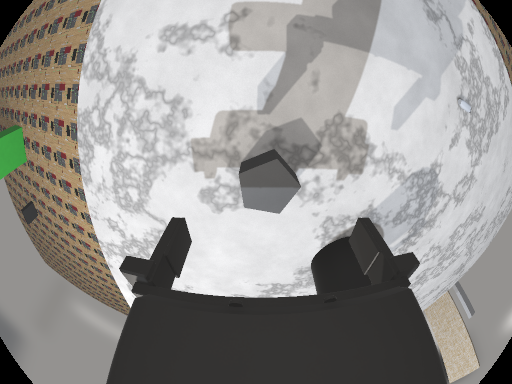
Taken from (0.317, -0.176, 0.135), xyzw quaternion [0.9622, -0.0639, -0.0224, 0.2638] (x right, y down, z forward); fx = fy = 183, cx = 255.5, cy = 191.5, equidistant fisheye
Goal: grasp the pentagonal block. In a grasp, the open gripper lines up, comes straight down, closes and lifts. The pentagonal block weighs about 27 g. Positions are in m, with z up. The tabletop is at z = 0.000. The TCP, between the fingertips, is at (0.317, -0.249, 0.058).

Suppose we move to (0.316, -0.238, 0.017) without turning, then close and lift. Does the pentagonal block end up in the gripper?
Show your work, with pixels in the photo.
Open fingertips: (199, 182) and (332, 184)
Their height above the table: 0.017 m
Way in: clear.
The fingers overlap it by 0.005 m from their tips.
Width at the pads: 0.044 m
Once gripped, the pads press on it head-on.
Weight: about 27 g
Center of mass: (267, 182), 0.003 m horizontally from the middle of where it's gripped
The pads can hold that.
Answer: Yes.

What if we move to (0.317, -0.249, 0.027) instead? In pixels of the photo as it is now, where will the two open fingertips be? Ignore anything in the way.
(201, 201) and (337, 202)

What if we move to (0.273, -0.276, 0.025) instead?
(167, 229) and (282, 233)

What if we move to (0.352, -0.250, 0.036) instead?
(247, 204) and (379, 203)

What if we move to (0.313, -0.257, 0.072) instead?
(181, 255) and (352, 254)
